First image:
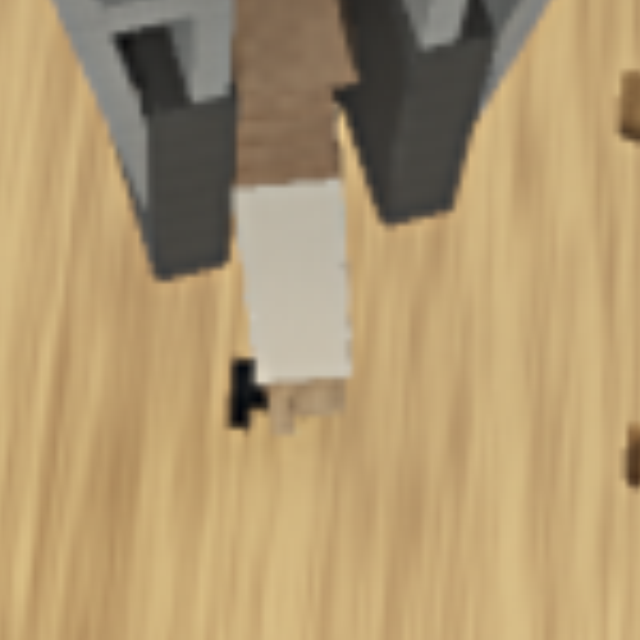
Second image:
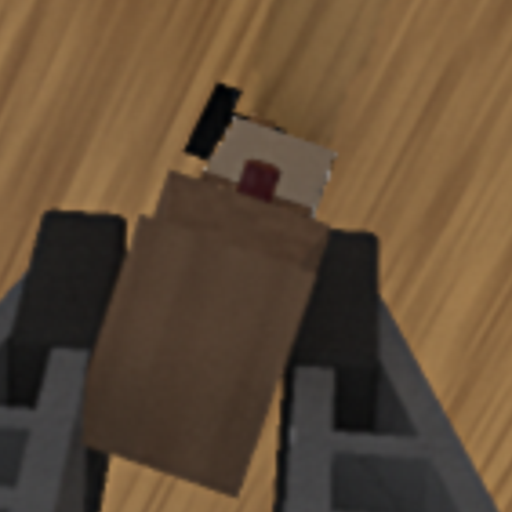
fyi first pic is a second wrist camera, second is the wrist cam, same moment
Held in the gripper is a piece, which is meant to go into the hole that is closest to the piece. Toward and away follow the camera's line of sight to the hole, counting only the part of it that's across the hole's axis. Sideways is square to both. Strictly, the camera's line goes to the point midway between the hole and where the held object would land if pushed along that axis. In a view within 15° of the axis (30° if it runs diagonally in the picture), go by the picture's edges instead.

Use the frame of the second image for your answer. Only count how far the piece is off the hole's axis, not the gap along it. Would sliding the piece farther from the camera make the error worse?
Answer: Yes
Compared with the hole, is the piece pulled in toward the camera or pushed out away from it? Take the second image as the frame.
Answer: Pushed out
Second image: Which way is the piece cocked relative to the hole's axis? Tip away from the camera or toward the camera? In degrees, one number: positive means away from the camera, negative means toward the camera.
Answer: 21
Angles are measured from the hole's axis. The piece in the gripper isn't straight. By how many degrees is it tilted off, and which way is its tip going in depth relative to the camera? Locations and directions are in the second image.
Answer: 21°, tip away from the camera
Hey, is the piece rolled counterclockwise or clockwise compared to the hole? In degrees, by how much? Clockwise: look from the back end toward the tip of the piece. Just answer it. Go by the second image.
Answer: 6° counterclockwise
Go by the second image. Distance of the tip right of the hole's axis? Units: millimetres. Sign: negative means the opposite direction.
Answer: 2.3
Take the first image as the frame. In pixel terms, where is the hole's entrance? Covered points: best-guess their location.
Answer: [266, 397]
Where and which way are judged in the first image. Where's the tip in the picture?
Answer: [308, 405]
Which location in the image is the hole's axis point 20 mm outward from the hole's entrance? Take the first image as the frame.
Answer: [325, 288]
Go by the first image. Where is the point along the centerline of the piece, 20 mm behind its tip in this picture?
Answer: [292, 229]
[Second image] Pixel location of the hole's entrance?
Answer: [239, 130]
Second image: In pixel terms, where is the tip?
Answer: [277, 165]
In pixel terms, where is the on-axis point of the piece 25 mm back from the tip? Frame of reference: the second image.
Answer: [240, 246]
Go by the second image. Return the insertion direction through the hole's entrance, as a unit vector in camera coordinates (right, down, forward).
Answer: [-0.05, -0.54, 0.84]
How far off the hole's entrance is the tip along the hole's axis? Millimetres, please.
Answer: 1.6 mm
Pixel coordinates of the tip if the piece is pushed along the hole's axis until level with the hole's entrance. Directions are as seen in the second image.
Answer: [275, 153]
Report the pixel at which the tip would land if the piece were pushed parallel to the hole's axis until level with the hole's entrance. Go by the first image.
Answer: [303, 412]
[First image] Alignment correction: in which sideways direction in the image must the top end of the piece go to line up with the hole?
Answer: Right
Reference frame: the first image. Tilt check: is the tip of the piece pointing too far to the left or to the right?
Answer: right
